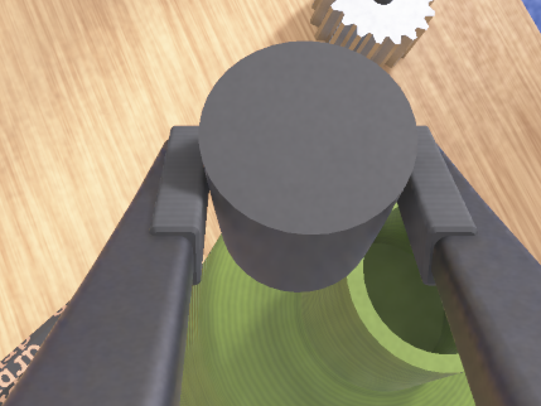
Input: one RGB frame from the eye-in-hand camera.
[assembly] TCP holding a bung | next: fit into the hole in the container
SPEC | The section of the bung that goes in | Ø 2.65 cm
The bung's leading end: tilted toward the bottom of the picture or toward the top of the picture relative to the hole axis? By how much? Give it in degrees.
5 degrees down
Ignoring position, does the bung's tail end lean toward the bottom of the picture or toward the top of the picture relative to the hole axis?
Up
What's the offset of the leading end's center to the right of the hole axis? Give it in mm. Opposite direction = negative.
-28
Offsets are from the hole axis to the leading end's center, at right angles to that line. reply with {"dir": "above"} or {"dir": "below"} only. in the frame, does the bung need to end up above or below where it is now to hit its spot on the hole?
{"dir": "below"}
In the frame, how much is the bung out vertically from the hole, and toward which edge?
5 mm, toward the top edge
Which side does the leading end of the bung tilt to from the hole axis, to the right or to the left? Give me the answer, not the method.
Right
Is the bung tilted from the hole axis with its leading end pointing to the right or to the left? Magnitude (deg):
11 degrees right
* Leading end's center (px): (296, 218)
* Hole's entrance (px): (438, 274)
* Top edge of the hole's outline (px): (431, 200)
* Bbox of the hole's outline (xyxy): [363, 200, 511, 353]
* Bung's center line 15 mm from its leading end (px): (301, 178)
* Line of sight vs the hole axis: 28 degrees
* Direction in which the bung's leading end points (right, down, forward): [0.00, 0.44, 0.90]
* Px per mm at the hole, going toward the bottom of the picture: 5.6
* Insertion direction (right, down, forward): [-0.20, 0.36, 0.91]
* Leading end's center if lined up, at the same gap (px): (462, 260)
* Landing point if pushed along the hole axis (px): (281, 235)
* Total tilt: 12 degrees
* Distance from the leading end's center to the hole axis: 28 mm
